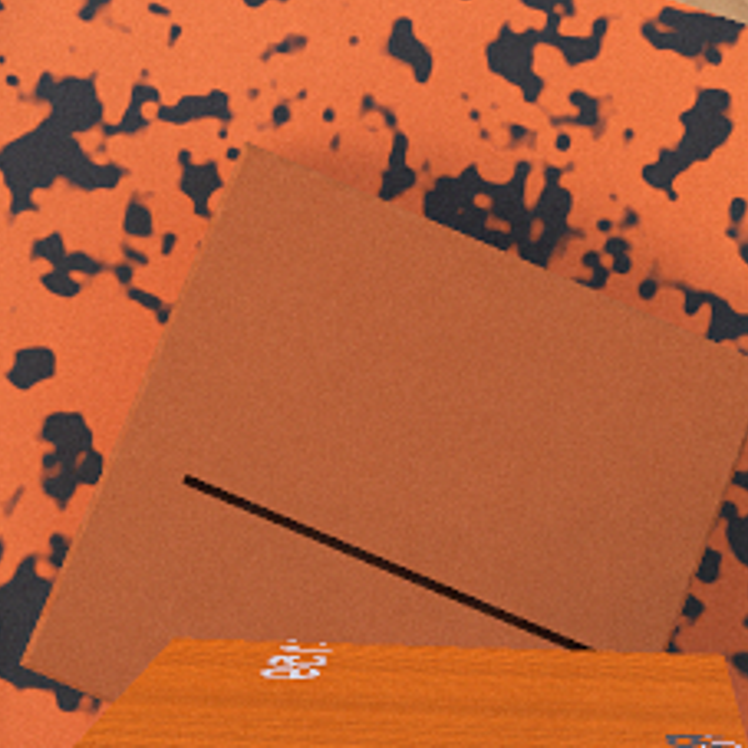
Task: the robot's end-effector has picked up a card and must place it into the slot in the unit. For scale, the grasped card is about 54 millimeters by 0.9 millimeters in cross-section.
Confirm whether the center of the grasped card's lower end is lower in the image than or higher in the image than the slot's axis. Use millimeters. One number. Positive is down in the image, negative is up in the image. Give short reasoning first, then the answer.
Tip at [443, 650], slot at [390, 567]
Gap along the axis ≈ 42.9 mm
Pushed straight in, it lands at [406, 560]
Its miss has a component of 7.0 px up in the image
Scale that way ≈ 8.51 px/mm
Offset = 7.0 / 8.51 = 0.8 mm
So: -0.8
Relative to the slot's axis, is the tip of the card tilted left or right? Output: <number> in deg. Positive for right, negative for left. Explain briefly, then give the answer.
Tip at [443, 650]
20 mm back along its center line: [424, 707]
If it were straight, that would be at [467, 709]
The difference has a component of 42.4 px left
At about 11.38 px/mm, that's 42.4 / 11.38 = 3.7 mm
Its rear end leans asin(3.7 / 20) = 11° that way, so its tip points right
So: 11
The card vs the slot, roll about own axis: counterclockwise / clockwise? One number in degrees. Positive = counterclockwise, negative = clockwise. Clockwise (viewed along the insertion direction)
23
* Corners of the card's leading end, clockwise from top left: [188, 637], [708, 654], [709, 663], [188, 647]
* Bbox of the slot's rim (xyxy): [190, 477, 590, 657]
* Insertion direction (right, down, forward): [-0.05, 0.12, 0.99]
